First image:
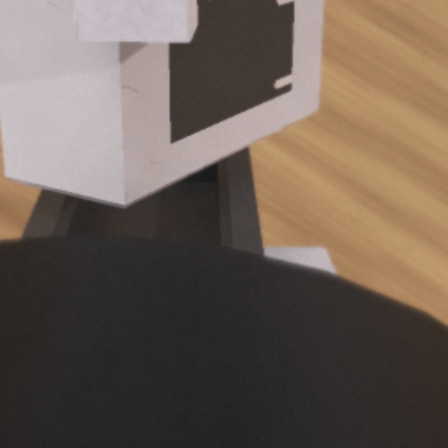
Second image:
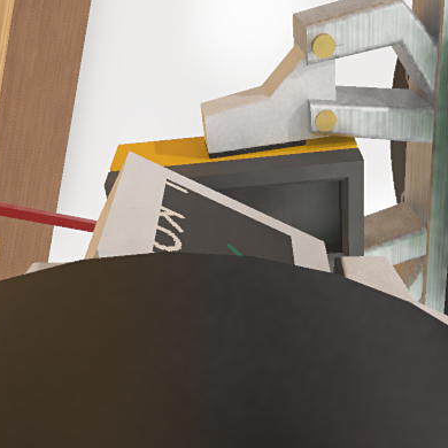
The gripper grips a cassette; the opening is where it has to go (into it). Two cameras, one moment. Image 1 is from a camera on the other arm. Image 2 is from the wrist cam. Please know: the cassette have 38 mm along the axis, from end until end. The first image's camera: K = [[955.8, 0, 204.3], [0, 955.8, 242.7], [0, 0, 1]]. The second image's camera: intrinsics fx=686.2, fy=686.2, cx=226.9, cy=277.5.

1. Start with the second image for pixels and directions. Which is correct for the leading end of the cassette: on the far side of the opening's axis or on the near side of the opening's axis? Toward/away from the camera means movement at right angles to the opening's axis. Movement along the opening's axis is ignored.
near side
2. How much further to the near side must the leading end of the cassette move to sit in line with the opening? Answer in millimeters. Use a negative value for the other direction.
-3.2
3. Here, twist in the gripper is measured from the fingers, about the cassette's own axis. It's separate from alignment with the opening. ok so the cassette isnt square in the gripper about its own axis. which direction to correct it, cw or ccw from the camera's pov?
ccw
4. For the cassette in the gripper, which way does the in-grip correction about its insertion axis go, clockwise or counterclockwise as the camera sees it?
counterclockwise
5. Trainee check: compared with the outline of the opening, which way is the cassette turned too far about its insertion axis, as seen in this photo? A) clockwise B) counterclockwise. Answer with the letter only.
A
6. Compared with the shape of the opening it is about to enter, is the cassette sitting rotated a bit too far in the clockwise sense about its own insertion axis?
Yes
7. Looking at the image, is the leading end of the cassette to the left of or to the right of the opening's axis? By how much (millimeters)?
5.5 mm left
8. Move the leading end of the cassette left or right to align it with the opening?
right
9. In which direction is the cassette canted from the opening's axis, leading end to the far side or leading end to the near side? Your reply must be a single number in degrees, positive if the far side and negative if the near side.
-1
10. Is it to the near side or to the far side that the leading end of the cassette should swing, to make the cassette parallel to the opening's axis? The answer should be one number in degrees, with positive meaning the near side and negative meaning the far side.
-1
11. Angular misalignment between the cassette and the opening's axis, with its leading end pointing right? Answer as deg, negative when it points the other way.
1
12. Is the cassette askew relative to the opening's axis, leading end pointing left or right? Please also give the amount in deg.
1° right
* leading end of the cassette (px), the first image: [179, 145]
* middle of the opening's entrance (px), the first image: [147, 200]
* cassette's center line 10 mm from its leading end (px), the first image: [178, 63]
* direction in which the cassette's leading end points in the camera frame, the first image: [0.00, 0.92, 0.39]
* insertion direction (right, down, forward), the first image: [-0.01, 0.91, 0.41]
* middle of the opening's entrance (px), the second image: [238, 229]
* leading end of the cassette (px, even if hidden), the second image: [212, 228]
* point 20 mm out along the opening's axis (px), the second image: [240, 280]
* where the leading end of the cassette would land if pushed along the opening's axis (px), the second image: [212, 216]
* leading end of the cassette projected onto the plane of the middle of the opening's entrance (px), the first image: [179, 185]
